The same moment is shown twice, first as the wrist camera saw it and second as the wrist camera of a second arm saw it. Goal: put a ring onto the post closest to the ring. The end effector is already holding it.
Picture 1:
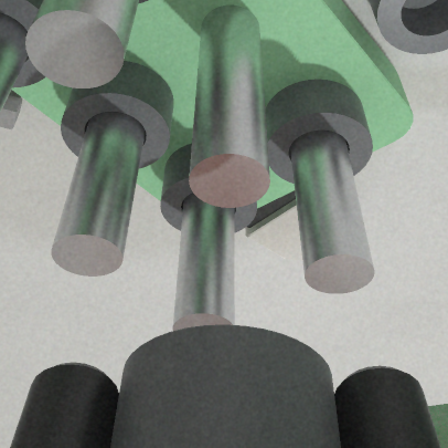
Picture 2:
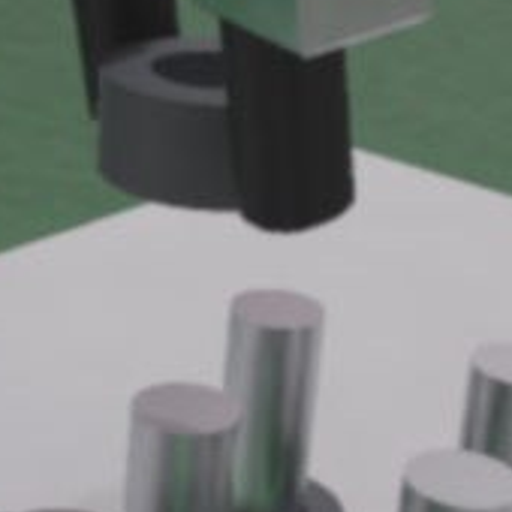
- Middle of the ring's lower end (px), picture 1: x=227, y=378
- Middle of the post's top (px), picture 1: x=229, y=181
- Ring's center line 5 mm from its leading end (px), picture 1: x=226, y=420
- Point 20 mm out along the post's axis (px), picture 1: x=228, y=285
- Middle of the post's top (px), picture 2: x=185, y=407
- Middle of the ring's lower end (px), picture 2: x=206, y=171
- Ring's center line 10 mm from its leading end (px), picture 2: x=212, y=94
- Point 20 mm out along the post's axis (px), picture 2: x=196, y=267
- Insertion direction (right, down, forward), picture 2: [-0.06, 0.93, 0.37]
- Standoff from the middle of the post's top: 33 mm
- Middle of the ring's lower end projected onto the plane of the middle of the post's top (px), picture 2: x=188, y=407
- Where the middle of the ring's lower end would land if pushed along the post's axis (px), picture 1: x=228, y=183
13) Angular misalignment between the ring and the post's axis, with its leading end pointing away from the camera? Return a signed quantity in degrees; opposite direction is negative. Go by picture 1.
1
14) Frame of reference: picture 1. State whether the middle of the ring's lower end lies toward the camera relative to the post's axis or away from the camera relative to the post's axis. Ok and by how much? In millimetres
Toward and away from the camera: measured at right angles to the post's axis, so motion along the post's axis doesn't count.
0 mm
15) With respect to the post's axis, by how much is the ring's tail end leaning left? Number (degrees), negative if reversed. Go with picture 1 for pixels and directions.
1
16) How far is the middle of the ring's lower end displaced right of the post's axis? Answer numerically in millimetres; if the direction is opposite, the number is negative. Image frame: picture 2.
0
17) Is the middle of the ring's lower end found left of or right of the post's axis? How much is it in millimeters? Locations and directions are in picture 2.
0 mm
